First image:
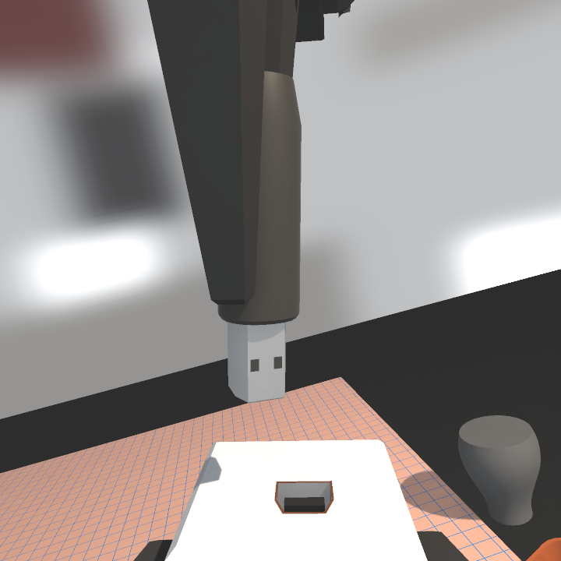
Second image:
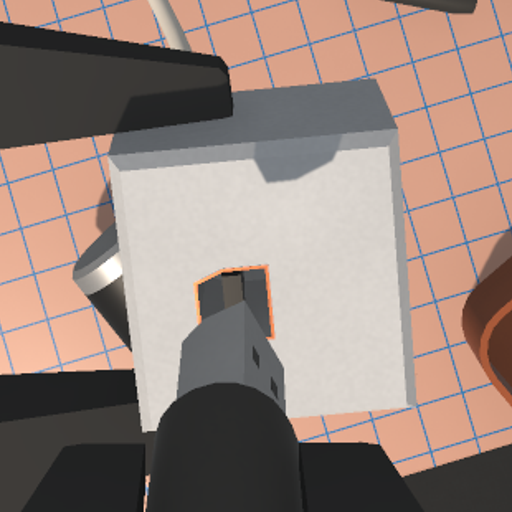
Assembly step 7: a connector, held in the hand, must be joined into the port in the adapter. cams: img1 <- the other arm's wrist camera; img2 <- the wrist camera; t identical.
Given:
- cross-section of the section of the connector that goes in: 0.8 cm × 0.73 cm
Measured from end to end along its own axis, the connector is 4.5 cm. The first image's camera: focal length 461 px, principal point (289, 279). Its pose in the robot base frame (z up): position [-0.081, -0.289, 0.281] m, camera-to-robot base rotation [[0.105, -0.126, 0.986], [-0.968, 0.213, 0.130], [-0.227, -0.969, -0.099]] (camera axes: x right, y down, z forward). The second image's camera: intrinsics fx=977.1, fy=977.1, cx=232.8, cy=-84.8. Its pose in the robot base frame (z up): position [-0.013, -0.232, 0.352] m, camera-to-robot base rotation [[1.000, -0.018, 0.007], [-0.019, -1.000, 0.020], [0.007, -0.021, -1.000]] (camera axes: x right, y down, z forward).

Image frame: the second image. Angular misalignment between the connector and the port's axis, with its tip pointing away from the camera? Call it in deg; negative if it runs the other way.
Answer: -2
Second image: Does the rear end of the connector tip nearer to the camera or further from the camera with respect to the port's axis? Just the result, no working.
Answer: further
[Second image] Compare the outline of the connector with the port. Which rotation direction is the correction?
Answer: Clockwise
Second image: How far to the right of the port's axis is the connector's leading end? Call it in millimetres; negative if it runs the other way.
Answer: -0.5
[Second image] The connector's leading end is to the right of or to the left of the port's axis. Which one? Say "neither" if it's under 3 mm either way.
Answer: neither
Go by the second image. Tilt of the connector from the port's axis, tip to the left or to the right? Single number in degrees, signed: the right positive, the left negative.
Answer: 2
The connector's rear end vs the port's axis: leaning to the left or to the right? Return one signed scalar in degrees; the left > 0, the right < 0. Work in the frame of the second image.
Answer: 2
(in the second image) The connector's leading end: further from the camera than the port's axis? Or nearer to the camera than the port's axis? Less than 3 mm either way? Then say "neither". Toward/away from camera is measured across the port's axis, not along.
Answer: nearer
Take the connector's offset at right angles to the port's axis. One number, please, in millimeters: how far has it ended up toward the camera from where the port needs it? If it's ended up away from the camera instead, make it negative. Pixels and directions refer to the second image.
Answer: +6.5 mm
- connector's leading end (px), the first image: (259, 392)
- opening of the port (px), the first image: (304, 496)
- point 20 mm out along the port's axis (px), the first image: (300, 374)
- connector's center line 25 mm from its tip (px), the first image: (258, 228)
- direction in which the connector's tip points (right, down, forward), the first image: [-0.01, 0.99, 0.15]
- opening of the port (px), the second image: (233, 305)
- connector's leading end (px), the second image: (230, 347)
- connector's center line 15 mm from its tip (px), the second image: (226, 469)
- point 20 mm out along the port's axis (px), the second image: (236, 427)
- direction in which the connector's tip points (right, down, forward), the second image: [0.02, -0.22, 0.98]
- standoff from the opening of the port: 17.3 mm
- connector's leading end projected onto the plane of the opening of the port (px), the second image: (228, 253)
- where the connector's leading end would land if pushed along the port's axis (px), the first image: (263, 496)
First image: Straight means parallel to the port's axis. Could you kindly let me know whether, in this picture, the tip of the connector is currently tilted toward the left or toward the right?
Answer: The tip is tilted toward the left.
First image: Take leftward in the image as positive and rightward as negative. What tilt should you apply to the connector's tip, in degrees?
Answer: -2°
